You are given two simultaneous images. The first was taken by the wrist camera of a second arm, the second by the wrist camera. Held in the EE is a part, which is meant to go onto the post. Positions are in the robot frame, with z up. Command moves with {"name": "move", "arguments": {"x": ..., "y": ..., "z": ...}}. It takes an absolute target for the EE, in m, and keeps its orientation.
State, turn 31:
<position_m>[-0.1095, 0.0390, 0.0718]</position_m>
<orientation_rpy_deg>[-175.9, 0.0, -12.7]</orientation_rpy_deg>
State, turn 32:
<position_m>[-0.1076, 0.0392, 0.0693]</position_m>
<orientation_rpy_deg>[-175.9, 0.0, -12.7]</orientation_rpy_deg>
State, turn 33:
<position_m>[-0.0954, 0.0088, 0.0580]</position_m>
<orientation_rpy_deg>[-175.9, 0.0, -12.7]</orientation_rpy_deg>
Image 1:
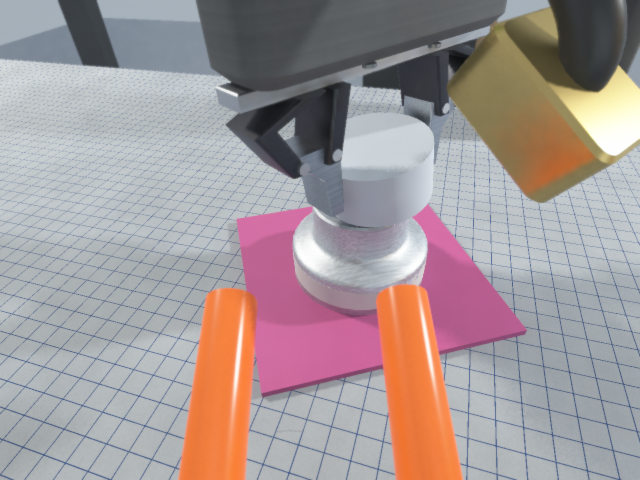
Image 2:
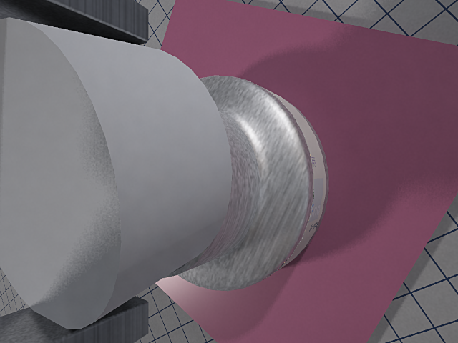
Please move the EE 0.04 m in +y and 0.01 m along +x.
{"name": "move", "arguments": {"x": -0.0854, "y": 0.0488, "z": 0.0580}}
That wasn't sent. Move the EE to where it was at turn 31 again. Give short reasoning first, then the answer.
Now at [-0.0954, 0.0088, 0.0580]
Move by [-0.0141, 0.0302, 0.0138]
x: -0.0954 - 0.0141 = -0.1095
y: 0.0088 + 0.0302 = 0.0390
z: 0.0580 + 0.0138 = 0.0718
Answer: {"name": "move", "arguments": {"x": -0.1095, "y": 0.0390, "z": 0.0718}}
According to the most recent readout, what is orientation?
[-175.9, 0.0, -12.7]
